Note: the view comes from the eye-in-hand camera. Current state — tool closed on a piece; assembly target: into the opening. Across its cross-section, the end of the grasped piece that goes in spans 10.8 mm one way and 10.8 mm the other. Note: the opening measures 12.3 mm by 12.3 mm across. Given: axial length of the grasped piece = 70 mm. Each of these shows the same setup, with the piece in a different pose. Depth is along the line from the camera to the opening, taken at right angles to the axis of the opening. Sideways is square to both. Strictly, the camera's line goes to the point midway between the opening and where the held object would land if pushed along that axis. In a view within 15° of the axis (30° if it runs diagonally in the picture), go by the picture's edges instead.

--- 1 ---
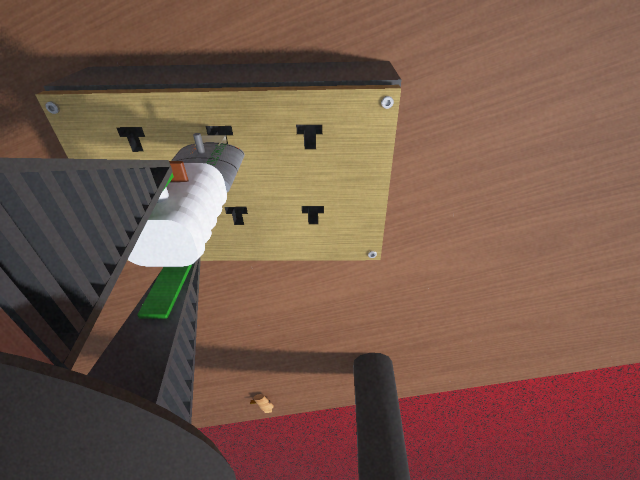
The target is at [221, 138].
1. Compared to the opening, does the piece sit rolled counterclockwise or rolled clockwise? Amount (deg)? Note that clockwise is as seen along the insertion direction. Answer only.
0°

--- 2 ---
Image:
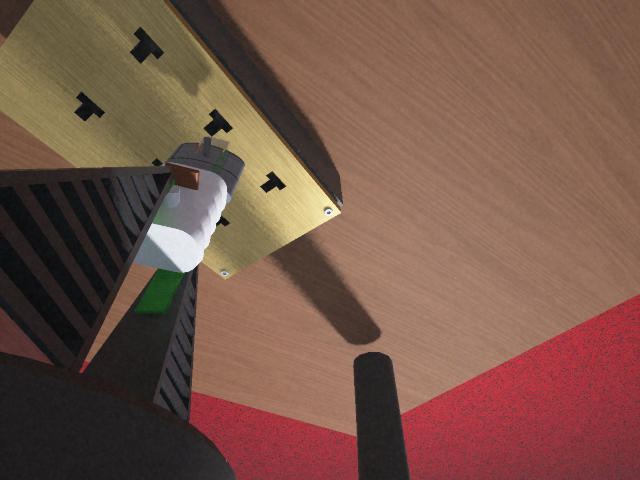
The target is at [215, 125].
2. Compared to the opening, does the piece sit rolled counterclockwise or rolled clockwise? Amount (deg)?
39° counterclockwise

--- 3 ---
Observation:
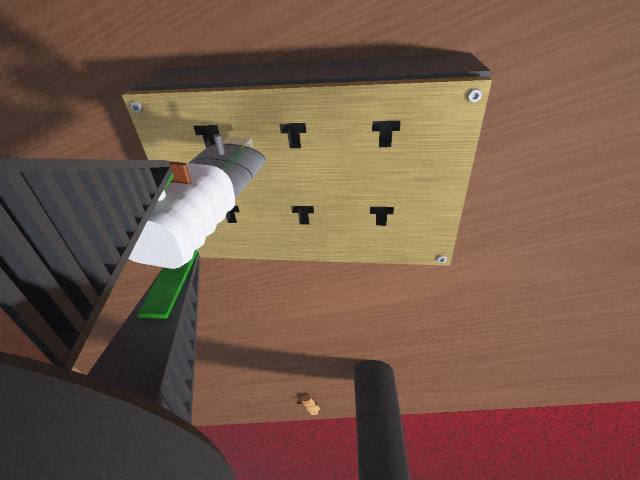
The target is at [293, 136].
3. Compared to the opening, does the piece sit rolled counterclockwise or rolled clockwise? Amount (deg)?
3° clockwise

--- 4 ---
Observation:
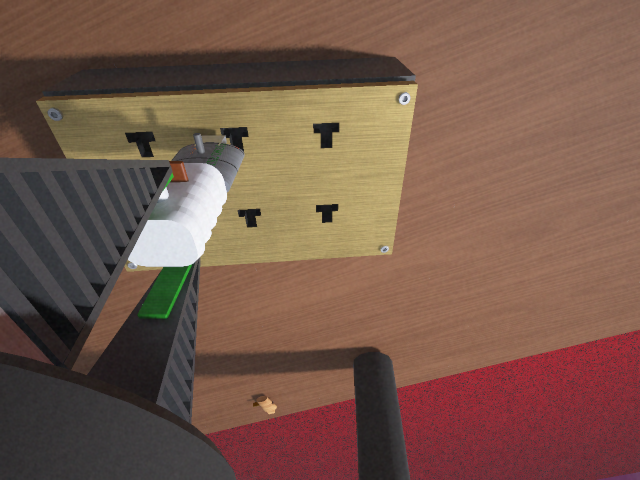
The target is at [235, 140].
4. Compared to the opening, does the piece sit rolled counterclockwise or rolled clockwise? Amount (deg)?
0°

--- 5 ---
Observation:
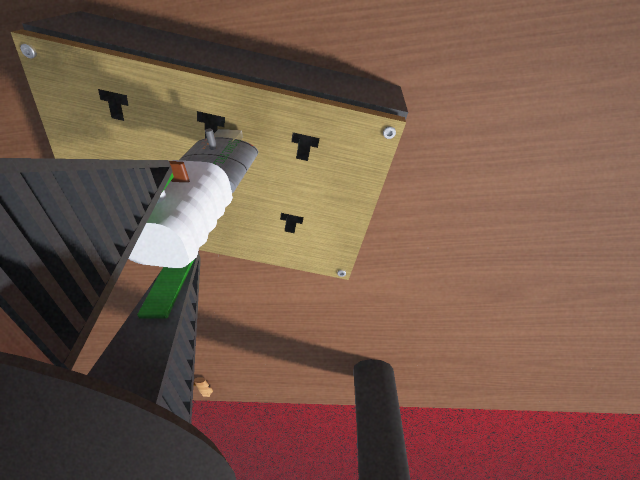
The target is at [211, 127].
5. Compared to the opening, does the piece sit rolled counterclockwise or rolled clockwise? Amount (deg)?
12° counterclockwise

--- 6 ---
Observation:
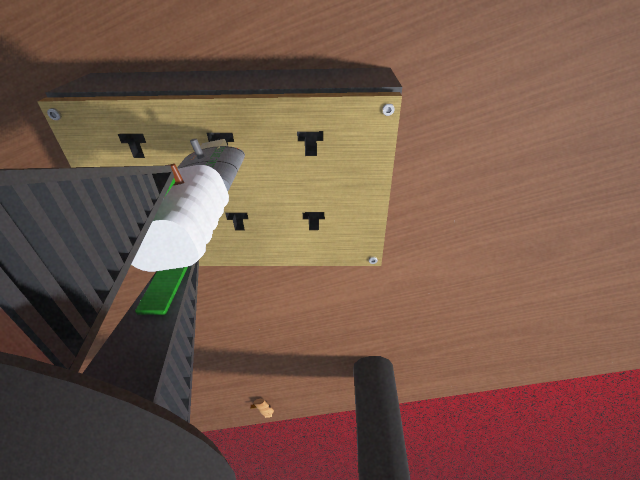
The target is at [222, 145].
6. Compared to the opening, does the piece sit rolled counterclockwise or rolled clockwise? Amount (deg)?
11° counterclockwise

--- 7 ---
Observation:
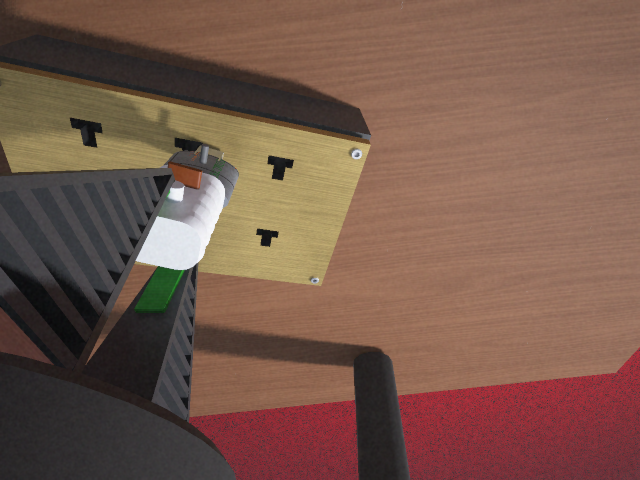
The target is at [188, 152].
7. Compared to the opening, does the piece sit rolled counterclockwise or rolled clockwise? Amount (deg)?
5° clockwise

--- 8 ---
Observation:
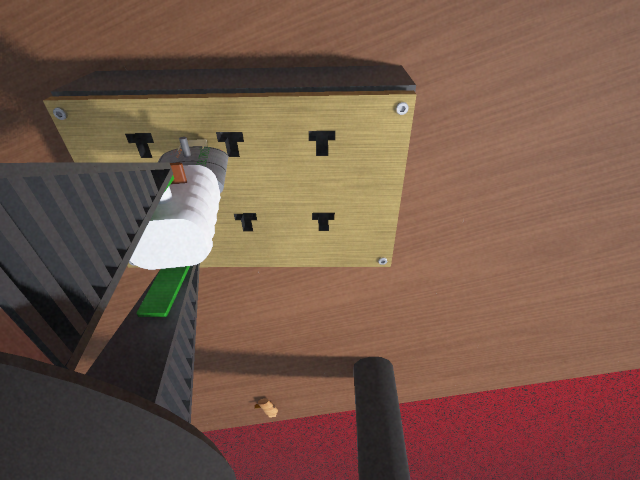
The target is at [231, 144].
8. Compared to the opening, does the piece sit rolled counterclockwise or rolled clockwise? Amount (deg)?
1° clockwise
